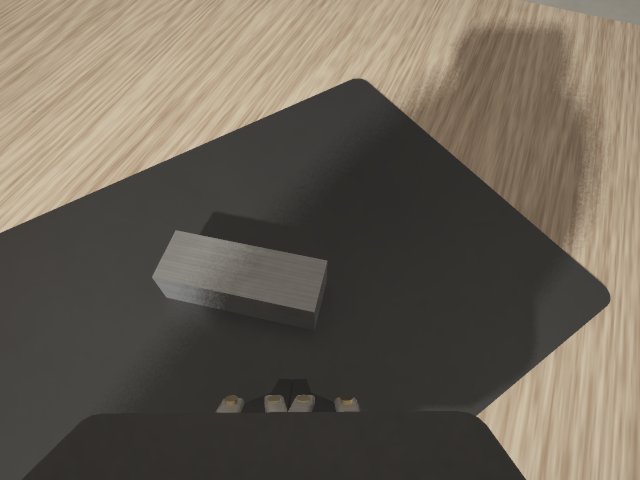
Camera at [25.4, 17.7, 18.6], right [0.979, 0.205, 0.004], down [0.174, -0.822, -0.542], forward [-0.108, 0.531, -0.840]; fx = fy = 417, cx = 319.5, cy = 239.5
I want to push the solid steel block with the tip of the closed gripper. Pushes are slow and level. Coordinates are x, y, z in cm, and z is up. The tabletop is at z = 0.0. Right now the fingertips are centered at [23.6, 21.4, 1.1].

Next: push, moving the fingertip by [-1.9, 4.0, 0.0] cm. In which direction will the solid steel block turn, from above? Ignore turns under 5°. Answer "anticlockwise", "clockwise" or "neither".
anticlockwise

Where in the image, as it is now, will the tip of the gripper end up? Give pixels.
[273, 294]

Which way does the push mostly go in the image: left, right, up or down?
up

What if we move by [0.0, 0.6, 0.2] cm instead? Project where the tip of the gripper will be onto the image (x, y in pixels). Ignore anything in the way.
[295, 376]

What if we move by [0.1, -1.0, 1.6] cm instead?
[287, 408]
